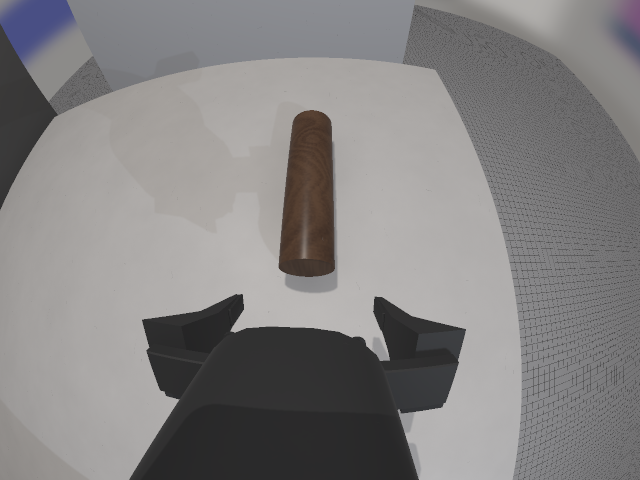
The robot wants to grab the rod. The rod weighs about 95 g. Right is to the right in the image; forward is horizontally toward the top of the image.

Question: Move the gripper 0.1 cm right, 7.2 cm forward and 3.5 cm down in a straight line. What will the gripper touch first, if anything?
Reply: Nothing
